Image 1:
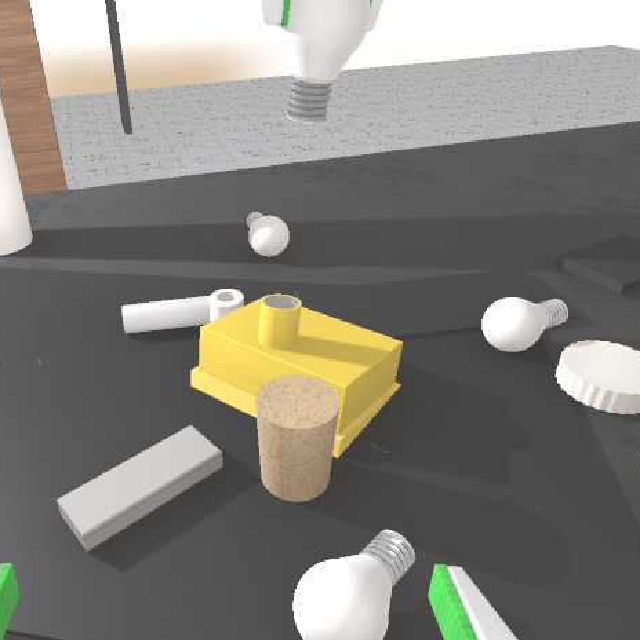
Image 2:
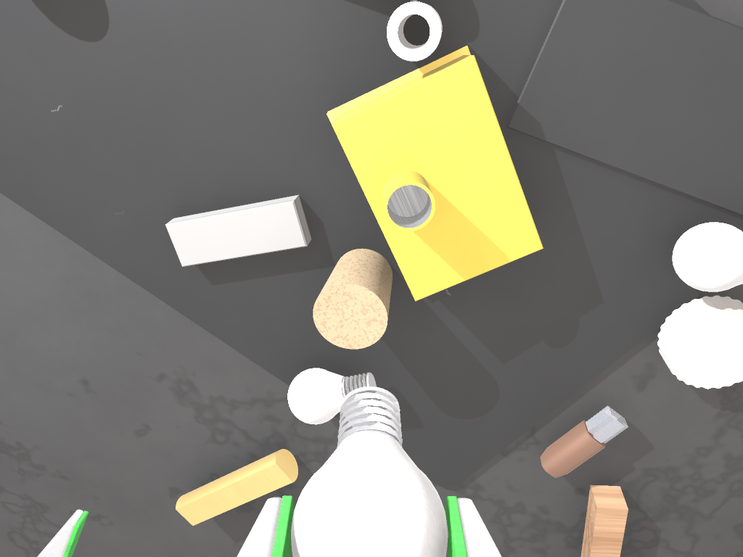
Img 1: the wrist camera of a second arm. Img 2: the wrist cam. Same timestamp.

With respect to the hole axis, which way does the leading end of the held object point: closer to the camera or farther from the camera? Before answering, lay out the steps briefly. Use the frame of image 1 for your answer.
If it were straight, the held object would be seen about 84° from end-on
It's seen about 77° from end-on
Its back end leans 84 - 77 = 7° closer to the camera, so its leading end points farther from the camera
=> farther

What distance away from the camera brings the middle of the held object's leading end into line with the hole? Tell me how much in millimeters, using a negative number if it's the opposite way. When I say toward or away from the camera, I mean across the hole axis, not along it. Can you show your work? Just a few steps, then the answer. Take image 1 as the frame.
Image 1: leading end at (305, 119), hole at (281, 301)
Image 2: leading end at (370, 407), hole at (409, 206)
Let g be the gap along the axis, d the offset away from image 1's camera, and s the offset to the right in image 1
s ≈ 2.3 mm
In image 1 it looks 62.7 mm out along the axis: 0.92 g + 0.4 d = 62.7
In image 2 it looks -20.3 mm across the axis (right is positive): 0.76 d + 0.65 s = -20.3
Solving: g = 80.6 mm, d = -28.7 mm
=> 28.7
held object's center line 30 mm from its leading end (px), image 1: (323, 20)
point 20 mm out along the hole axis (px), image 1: (285, 259)
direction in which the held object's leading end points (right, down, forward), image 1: [-0.11, 0.82, 0.56]
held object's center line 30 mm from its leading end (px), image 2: (369, 525)
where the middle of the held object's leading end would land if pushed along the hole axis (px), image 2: (369, 274)
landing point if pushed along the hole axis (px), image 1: (284, 330)

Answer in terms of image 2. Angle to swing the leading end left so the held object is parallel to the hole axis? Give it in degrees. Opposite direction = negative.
1
